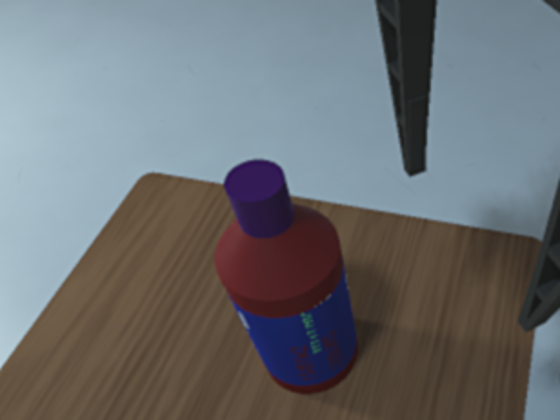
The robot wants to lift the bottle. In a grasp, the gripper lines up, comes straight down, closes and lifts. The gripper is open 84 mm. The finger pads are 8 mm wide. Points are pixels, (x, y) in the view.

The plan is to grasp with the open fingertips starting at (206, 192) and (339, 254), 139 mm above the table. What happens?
It's held firmly, and lifts cleanly.
